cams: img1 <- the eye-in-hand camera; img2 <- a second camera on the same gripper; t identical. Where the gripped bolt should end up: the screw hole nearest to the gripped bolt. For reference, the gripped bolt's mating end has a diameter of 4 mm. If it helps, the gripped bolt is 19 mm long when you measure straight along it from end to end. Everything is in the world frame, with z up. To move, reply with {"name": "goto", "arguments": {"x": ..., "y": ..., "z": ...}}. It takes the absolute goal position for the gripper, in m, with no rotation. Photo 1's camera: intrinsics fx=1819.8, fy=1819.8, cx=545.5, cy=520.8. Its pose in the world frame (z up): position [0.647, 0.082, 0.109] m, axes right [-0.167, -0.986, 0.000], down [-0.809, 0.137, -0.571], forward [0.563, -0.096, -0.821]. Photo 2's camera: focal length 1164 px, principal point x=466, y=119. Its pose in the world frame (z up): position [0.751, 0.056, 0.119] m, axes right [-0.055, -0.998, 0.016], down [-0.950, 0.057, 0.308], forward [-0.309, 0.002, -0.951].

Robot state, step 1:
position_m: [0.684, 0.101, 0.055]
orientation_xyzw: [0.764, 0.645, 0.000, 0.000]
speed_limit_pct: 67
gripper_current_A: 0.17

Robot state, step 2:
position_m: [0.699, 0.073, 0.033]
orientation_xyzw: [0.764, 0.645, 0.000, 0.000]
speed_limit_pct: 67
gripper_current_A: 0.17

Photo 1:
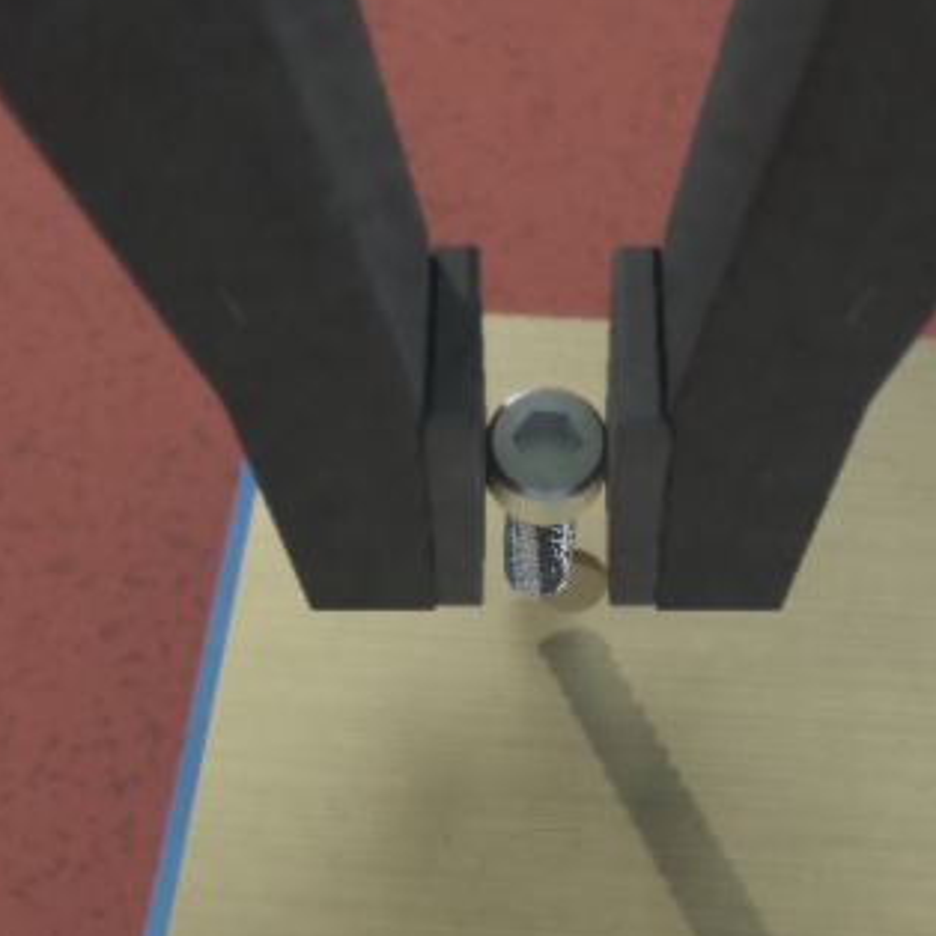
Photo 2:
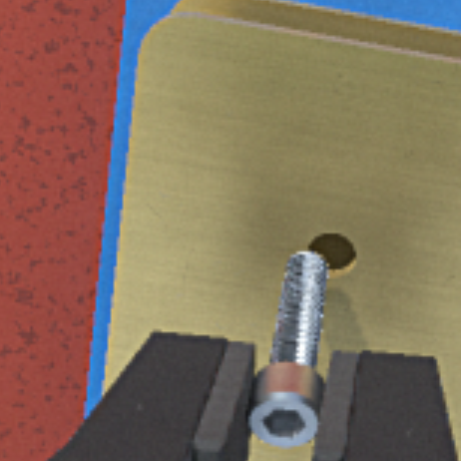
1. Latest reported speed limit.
67%
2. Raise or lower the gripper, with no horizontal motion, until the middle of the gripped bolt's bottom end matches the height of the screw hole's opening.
{"name": "goto", "arguments": {"x": 0.699, "y": 0.073, "z": 0.031}}
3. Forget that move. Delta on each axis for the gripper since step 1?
[0.015, -0.028, -0.022]
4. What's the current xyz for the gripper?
[0.699, 0.073, 0.033]
